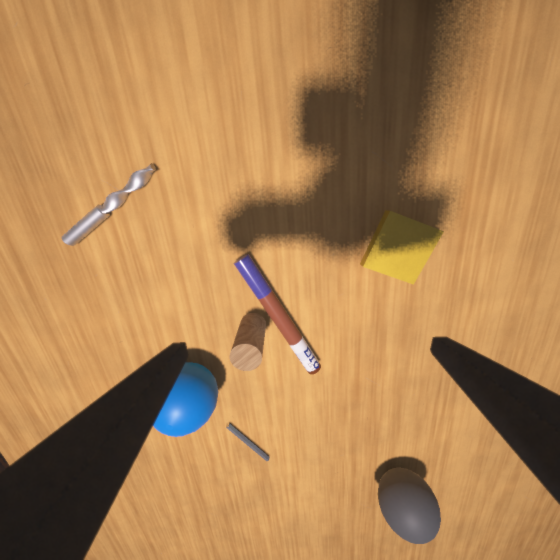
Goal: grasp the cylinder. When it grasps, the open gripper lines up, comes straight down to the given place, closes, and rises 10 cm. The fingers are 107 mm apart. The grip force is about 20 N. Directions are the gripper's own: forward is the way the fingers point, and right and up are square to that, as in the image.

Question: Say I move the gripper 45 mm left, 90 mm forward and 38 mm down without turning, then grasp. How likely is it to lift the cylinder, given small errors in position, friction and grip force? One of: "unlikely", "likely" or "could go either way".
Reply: unlikely
